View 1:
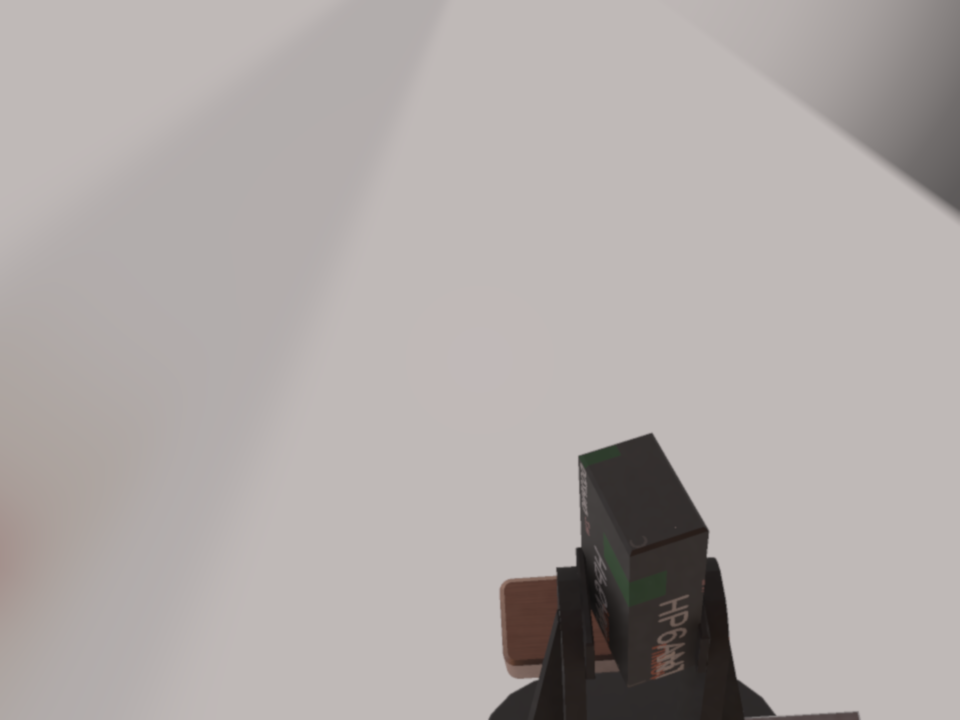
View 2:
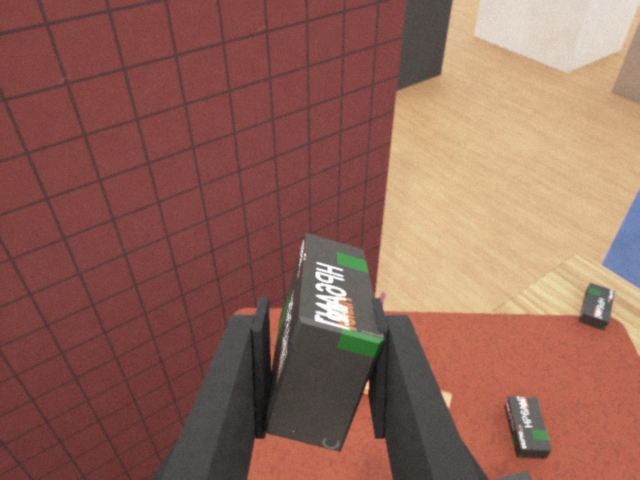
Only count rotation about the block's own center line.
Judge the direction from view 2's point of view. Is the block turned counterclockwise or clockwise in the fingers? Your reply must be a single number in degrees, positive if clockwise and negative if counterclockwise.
16.9

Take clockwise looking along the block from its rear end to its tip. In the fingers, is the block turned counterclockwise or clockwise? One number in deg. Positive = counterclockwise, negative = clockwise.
-16.9

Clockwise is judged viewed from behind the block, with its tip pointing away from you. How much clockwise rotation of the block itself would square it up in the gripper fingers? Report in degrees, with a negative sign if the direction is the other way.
-16.9
